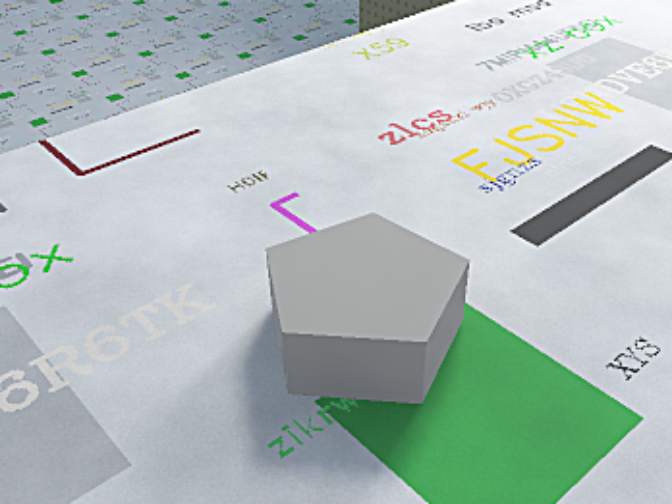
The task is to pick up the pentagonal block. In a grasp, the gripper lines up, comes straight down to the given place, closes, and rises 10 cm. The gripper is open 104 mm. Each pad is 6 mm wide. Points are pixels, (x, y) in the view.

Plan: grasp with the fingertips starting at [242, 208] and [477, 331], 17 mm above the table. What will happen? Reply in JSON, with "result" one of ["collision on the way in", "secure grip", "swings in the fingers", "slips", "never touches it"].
{"result": "secure grip"}
